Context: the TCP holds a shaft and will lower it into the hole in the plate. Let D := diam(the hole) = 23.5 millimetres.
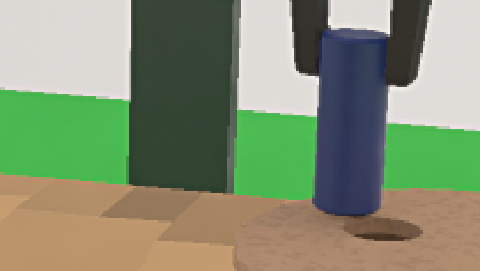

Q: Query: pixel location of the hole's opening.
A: (383, 229)
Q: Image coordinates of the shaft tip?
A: (347, 207)
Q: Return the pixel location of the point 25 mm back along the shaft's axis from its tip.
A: (351, 127)
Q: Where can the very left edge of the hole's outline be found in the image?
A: (343, 227)
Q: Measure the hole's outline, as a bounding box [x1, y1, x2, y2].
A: [343, 218, 422, 241]
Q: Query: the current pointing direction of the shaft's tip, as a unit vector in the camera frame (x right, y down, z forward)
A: [-0.08, 0.97, 0.22]
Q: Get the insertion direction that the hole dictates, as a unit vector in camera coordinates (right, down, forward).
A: [-0.08, 0.97, 0.22]
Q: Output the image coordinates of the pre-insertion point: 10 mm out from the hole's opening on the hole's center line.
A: (385, 196)
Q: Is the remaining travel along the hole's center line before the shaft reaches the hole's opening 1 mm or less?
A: No
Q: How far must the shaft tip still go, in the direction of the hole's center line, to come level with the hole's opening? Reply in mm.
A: 3 mm
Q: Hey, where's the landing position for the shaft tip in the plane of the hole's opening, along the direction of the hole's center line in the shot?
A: (346, 217)
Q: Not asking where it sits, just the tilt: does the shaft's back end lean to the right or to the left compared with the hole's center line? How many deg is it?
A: 0 deg
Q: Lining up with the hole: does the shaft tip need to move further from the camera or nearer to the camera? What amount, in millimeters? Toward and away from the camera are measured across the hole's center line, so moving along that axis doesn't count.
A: Can't tell exactly from this view: somewhere between 16 mm nearer and 5 mm nearer. I'd look again from closer, or from another side.
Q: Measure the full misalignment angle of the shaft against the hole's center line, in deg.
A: 0 deg
